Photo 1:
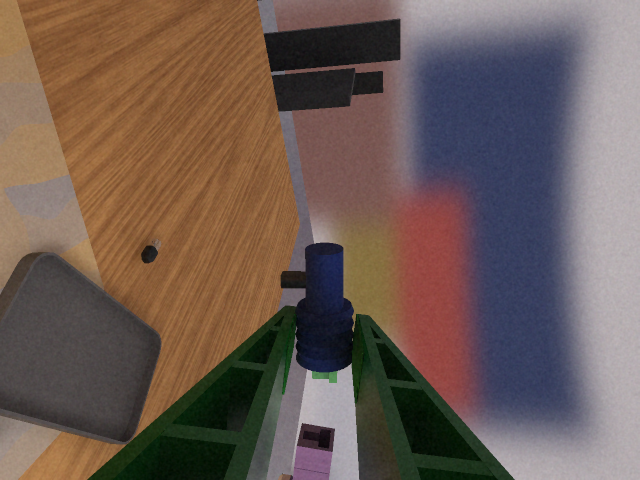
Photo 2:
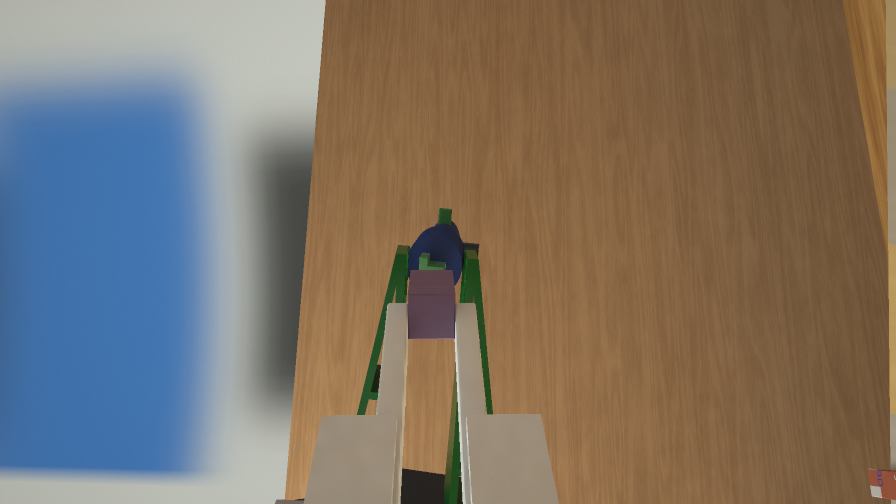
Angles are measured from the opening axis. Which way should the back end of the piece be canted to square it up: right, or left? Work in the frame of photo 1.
It should be canted right.
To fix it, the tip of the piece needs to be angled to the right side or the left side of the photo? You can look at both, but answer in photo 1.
It needs to be angled to the left side.
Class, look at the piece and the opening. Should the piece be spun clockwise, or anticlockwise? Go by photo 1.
clockwise
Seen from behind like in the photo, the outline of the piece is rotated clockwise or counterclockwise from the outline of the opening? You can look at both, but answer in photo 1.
counterclockwise
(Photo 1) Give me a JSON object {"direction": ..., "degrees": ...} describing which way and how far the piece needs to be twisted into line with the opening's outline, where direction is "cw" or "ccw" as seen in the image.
{"direction": "cw", "degrees": 4}
